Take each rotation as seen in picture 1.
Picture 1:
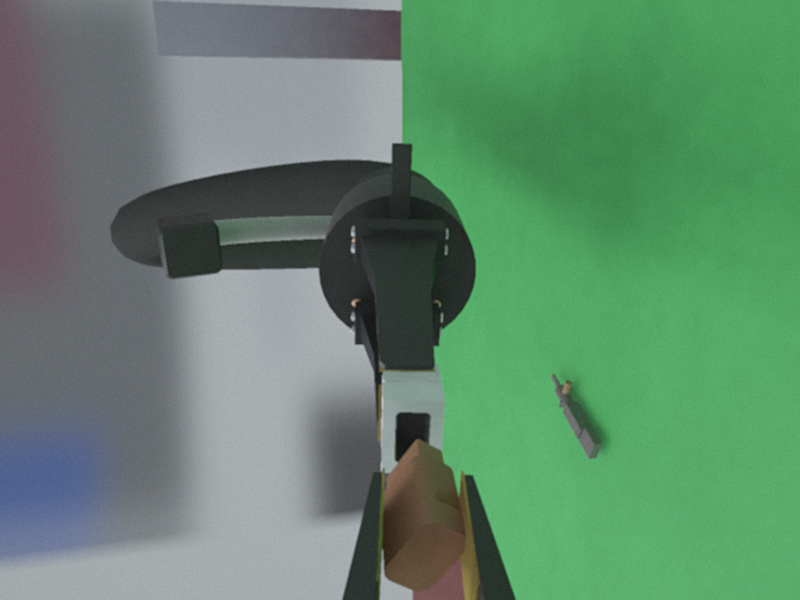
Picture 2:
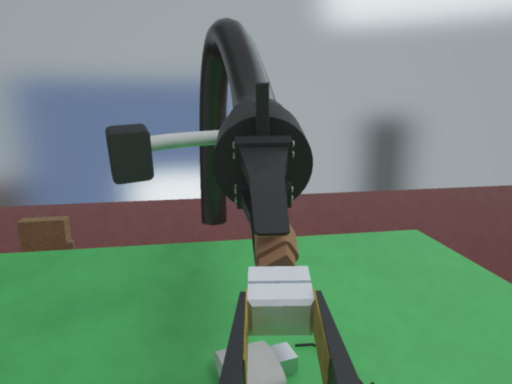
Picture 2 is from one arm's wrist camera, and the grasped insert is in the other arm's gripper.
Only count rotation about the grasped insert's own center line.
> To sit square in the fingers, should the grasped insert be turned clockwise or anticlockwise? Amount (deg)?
Anticlockwise, 31.6°
